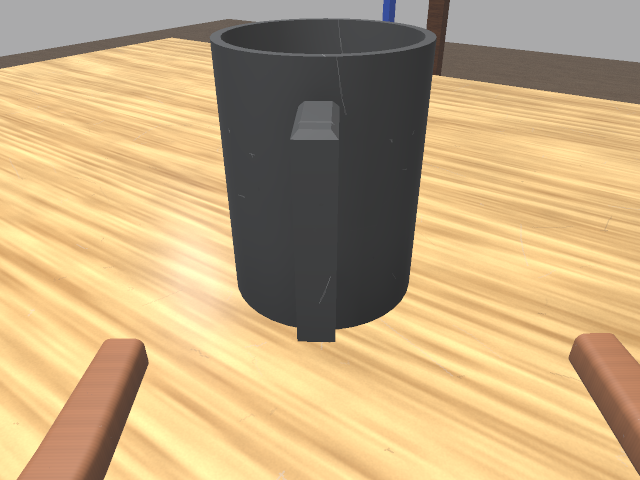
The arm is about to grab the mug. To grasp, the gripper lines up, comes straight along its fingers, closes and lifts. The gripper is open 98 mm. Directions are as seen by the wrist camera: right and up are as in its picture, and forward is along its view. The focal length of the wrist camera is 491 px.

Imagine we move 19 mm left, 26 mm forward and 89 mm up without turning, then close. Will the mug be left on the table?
Yes
